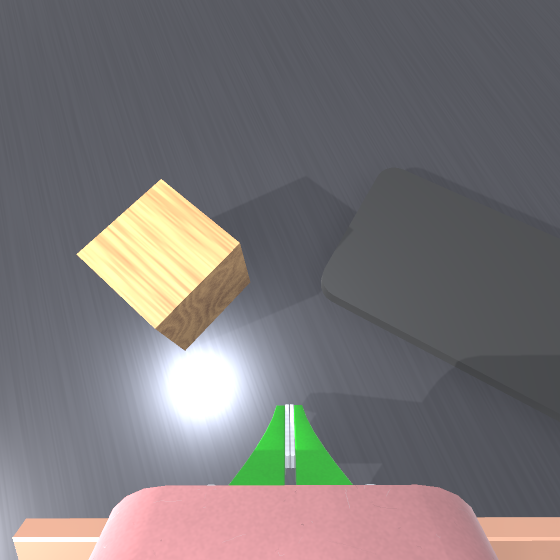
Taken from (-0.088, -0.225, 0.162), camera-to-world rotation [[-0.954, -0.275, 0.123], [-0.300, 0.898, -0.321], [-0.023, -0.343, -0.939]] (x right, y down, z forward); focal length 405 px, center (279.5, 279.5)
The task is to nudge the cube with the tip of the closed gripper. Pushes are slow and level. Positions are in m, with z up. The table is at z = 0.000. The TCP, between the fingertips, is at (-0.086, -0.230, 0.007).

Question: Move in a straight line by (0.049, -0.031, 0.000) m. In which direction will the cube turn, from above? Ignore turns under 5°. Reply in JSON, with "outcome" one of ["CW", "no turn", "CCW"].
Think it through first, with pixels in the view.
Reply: The push goes from (289, 410) to (195, 294).
In the view, it goes mostly up.
The center of mass is at (173, 269). Projected to the push's height, it's at (181, 280).
The push's line passes through the center of mass.
Pushing up, through the center of mass, slides it with almost no turn.
Answer: {"outcome": "no turn"}

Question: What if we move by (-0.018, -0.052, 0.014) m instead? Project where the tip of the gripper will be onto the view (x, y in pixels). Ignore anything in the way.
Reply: (378, 281)
